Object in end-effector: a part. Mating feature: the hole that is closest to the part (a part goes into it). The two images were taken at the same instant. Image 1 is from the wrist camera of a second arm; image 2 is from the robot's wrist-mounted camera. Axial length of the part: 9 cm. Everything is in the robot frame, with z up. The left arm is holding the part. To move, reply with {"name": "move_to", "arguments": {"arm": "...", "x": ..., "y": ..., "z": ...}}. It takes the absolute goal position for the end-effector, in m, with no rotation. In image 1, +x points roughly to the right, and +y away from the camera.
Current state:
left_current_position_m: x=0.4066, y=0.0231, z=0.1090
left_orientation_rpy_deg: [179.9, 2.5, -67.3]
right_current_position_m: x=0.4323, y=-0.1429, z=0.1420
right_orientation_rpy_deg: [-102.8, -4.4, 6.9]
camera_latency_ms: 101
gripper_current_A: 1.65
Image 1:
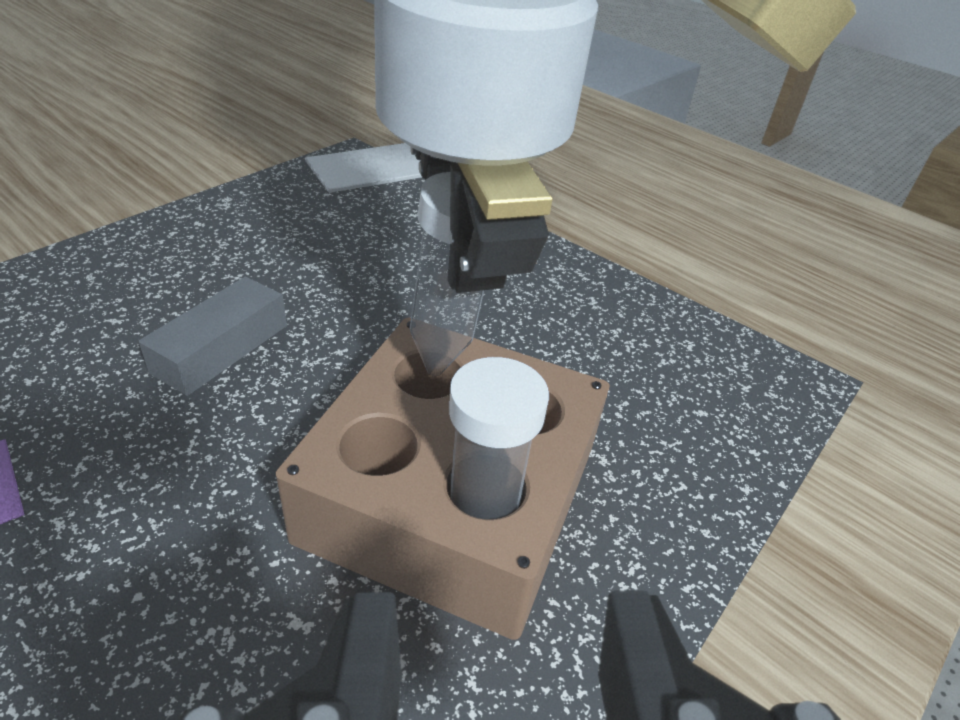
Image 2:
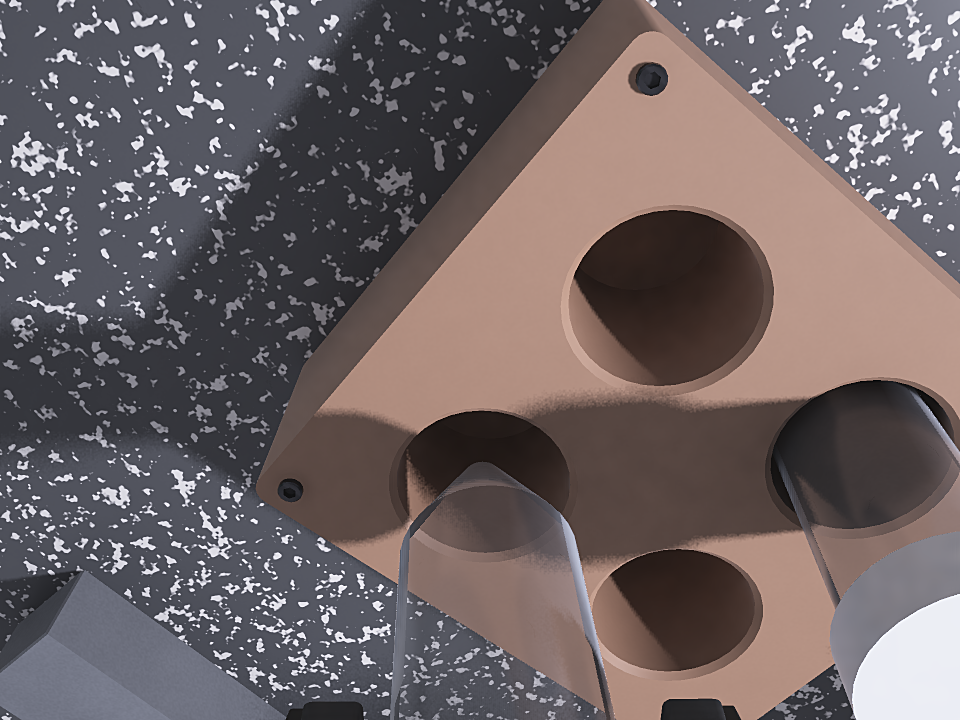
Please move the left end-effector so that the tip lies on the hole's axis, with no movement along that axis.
{"name": "move_to", "arguments": {"arm": "left", "x": 0.4043, "y": 0.0220, "z": 0.1090}}
